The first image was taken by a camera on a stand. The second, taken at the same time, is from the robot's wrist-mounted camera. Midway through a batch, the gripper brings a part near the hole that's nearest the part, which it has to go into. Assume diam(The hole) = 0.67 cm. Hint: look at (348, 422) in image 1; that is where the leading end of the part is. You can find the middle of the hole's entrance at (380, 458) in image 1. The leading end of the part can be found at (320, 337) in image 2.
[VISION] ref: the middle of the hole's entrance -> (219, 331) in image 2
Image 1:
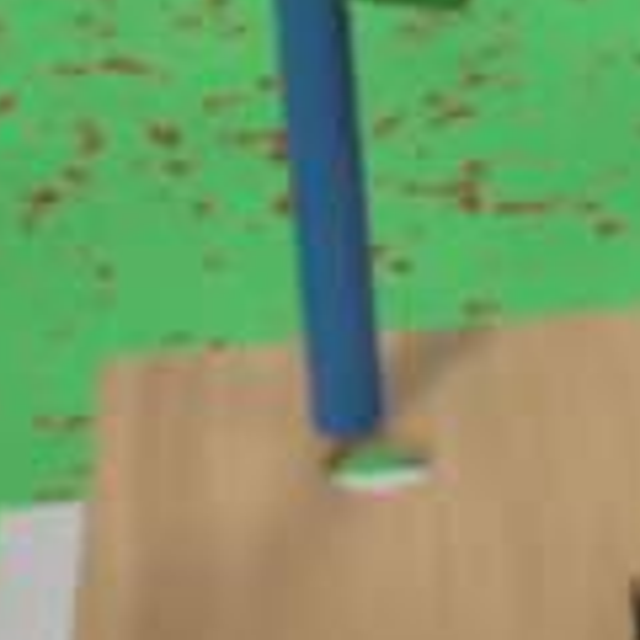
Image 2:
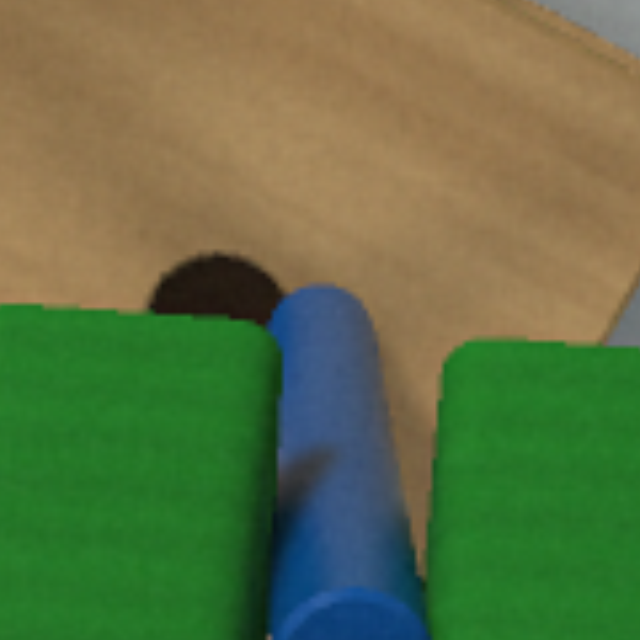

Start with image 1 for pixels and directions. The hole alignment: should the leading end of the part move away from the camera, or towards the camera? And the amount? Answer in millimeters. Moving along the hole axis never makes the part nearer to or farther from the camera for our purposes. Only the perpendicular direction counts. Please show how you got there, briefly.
Tip at (348, 422), hole at (380, 458)
Gap along the axis ≈ 0.3 mm
Pushed straight in, it lands at (348, 425)
Its miss has a component of 35.8 px away from the camera
Scale that way ≈ 8.49 px/mm
Offset = 35.8 / 8.49 = 4.2 mm
Answer: 4.2 mm towards

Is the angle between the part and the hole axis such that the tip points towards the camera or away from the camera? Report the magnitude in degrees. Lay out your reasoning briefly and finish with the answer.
If it were straight, the part would be seen about 58° from end-on
It's seen about 62° from end-on
Its rear end leans 62 - 58 = 4° away from the camera, so its tip points towards the camera
Answer: 4 deg towards

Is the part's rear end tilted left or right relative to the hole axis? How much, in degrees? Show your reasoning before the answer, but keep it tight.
Tip at (348, 422)
20 mm back along its center line: (323, 137)
If it were straight, that would be at (324, 145)
The difference has a component of 0.3 px left
At about 15.87 px/mm, that's 0.3 / 15.87 = 0.0 mm
Its rear end leans asin(0.0 / 20) = 0° that way
Answer: 0 deg
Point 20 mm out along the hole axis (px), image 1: (355, 178)
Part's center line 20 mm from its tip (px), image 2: (329, 432)
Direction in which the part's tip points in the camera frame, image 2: [0.02, -0.26, 0.97]
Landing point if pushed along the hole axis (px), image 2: (321, 336)

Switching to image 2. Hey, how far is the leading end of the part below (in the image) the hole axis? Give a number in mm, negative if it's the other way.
0.2
